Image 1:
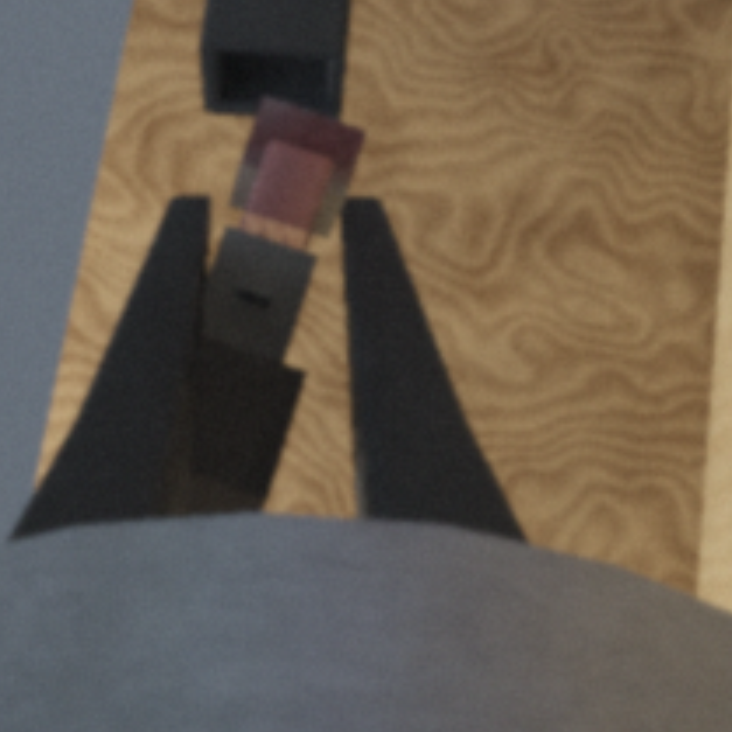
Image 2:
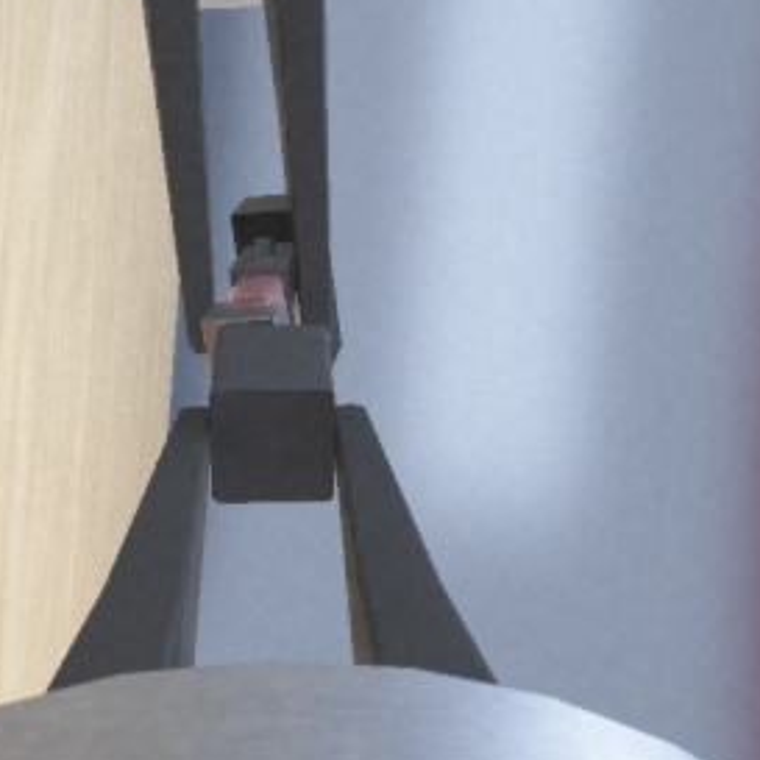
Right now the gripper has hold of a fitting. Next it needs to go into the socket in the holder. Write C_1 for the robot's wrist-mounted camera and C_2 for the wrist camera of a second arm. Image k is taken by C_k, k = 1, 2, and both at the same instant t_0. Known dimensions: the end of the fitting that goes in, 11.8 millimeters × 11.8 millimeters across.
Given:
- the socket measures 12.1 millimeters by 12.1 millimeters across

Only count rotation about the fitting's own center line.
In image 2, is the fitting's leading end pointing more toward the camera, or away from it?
Toward

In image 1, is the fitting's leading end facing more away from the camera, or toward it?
Away

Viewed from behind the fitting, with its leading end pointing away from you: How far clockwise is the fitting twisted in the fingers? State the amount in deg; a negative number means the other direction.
7
